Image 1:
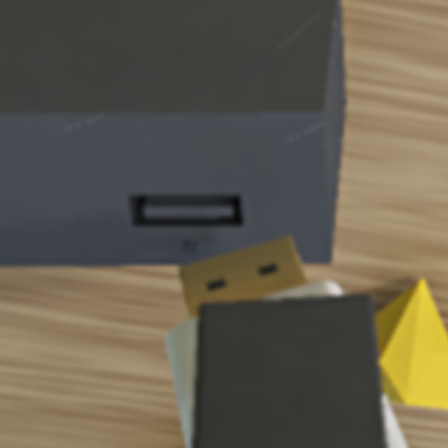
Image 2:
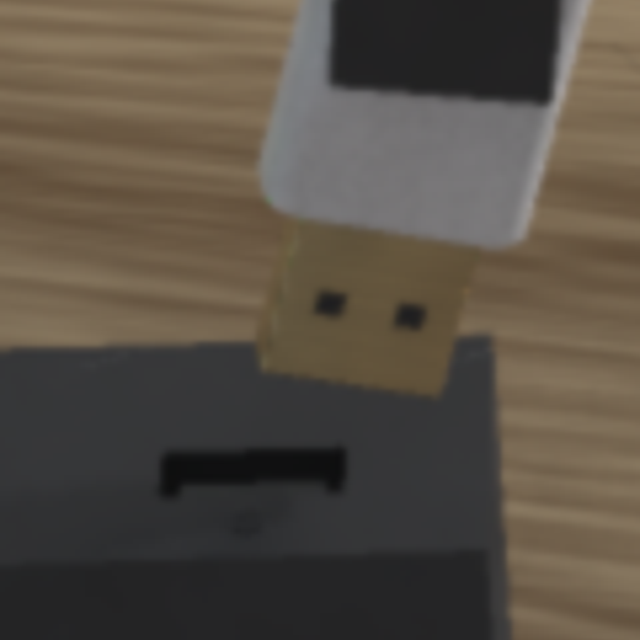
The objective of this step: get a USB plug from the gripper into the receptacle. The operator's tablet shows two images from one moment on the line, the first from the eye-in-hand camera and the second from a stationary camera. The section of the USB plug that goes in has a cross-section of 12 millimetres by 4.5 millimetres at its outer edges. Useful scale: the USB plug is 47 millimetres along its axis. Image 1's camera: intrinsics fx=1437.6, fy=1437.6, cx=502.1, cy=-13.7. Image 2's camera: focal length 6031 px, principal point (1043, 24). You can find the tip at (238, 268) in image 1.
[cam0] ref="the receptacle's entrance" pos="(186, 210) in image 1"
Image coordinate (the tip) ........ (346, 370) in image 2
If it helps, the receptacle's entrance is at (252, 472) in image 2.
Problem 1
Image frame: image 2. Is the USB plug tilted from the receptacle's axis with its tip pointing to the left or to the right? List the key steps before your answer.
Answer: Tip at (346, 370)
10 mm back along its center line: (382, 236)
If it were straight, that would be at (336, 251)
The difference has a component of 46.8 px to the right
At about 15.63 px/mm, that's 46.8 / 15.63 = 3.0 mm
Its tail end leans asin(3.0 / 10) = 17° that way, so its tip points to the left
Final answer: left
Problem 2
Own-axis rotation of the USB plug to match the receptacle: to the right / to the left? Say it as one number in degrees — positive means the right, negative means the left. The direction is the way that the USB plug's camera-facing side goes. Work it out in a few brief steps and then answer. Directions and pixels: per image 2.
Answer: Across its tip, its midline runs from (256, 356) to (435, 383)
Matched to the receptacle, that would run from (255, 351) to (436, 389)
So it's rolled about 7° to the right
Final answer: -7
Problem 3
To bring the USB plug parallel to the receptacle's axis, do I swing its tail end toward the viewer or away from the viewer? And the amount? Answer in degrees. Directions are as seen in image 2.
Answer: toward, 12 degrees
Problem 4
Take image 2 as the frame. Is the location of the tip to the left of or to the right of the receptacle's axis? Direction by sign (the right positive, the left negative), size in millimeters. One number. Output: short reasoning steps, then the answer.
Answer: Tip at (346, 370), receptacle at (252, 472)
Gap along the axis ≈ 8.8 mm
Pushed straight in, it lands at (354, 471)
Its miss has a component of 101.3 px to the right
Scale that way ≈ 15.26 px/mm
Offset = 101.3 / 15.26 = 6.6 mm
Final answer: +6.6
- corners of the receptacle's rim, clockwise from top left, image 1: (127, 194), (240, 193), (244, 226), (132, 227)
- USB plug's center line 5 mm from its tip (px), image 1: (245, 292)
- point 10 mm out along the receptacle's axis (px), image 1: (172, 275)
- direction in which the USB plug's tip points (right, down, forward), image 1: [-0.32, -0.32, 0.89]
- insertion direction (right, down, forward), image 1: [-0.04, -0.54, 0.84]
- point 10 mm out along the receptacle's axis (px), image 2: (242, 356)
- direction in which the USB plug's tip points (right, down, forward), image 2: [-0.27, 0.89, 0.37]
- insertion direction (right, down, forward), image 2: [-0.01, 0.80, 0.60]
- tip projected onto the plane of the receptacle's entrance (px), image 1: (247, 211)
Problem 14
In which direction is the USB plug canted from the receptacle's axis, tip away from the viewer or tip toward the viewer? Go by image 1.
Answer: away
